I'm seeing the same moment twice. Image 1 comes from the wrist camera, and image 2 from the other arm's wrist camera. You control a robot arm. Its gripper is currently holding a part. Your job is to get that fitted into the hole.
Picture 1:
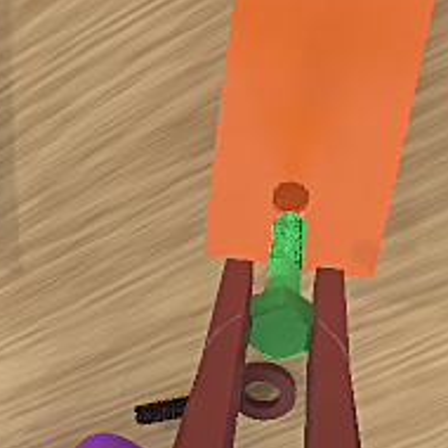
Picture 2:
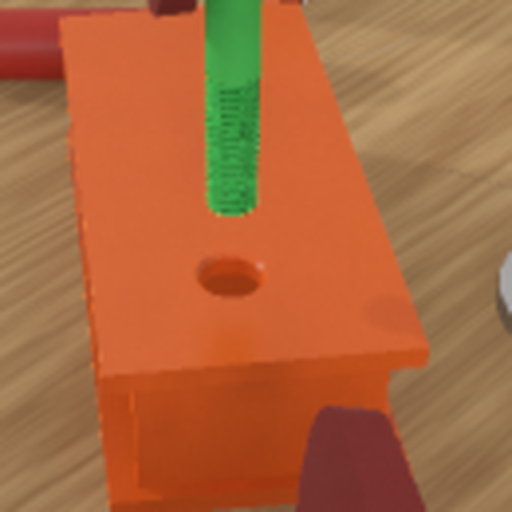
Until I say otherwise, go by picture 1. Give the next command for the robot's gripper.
It's lined up and straight, so slide it straight in.
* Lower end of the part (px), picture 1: [288, 224]
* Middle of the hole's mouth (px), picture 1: [291, 199]
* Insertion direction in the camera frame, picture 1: [-0.01, -0.43, 0.90]
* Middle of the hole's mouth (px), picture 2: [230, 274]
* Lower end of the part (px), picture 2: [231, 202]
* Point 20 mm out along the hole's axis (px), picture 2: [232, 131]
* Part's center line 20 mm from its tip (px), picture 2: [233, 48]
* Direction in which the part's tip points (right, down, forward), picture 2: [0.05, 0.79, 0.61]
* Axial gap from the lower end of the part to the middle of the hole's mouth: 10.5 mm
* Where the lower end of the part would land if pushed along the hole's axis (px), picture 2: [230, 274]
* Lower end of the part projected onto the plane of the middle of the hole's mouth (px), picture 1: [291, 199]
